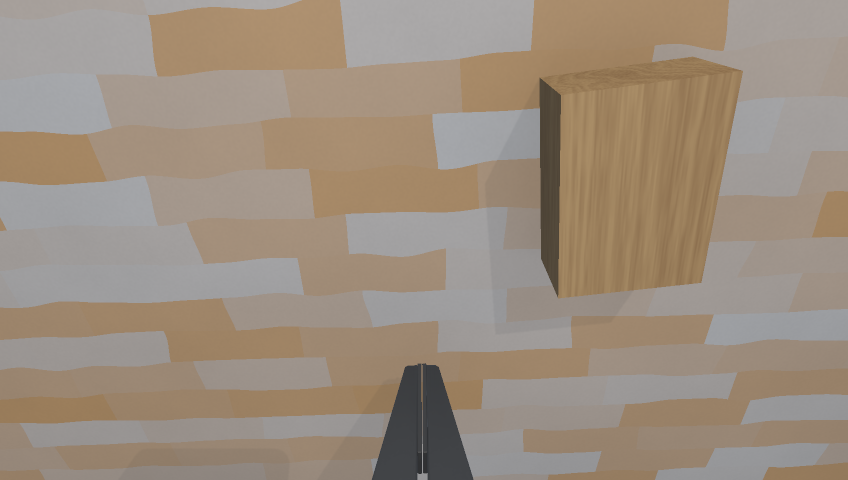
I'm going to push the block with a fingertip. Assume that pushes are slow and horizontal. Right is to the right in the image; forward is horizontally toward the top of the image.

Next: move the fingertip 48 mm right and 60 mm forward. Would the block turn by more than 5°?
Yes.
